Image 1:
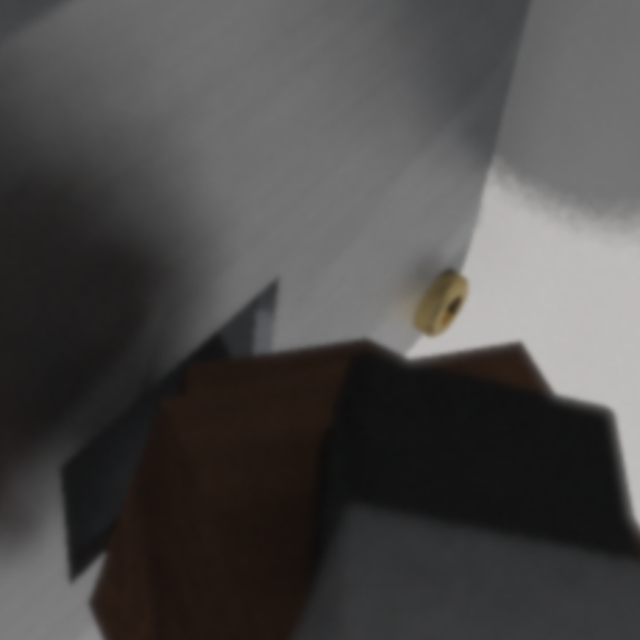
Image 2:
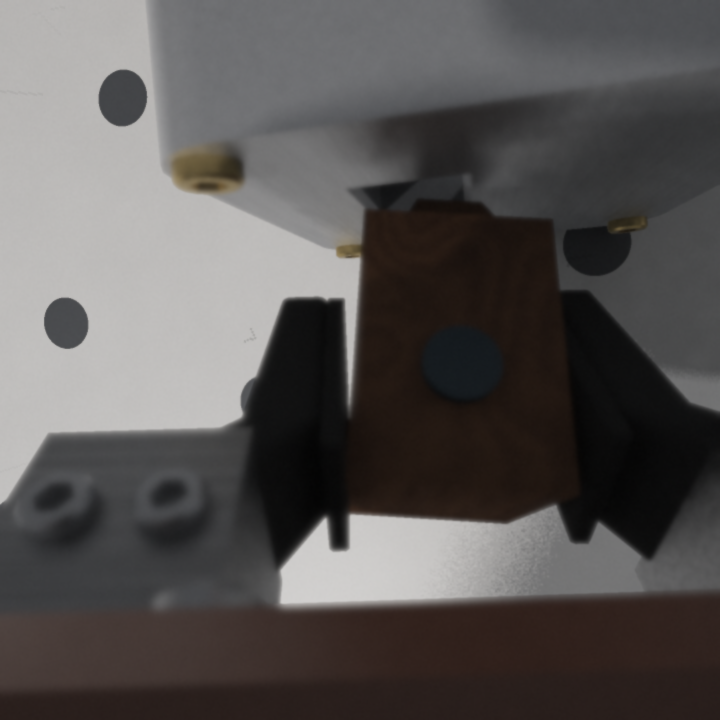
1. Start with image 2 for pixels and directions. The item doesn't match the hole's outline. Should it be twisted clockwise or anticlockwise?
anticlockwise
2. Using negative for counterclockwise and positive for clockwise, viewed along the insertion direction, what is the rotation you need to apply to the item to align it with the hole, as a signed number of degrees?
-12°
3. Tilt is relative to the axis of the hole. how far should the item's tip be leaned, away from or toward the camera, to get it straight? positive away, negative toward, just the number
-28°
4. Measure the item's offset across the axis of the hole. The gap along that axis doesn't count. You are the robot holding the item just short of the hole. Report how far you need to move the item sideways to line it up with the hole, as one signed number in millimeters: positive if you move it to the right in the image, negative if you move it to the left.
-3.4 mm
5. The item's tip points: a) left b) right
b
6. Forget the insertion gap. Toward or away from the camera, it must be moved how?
Toward the camera
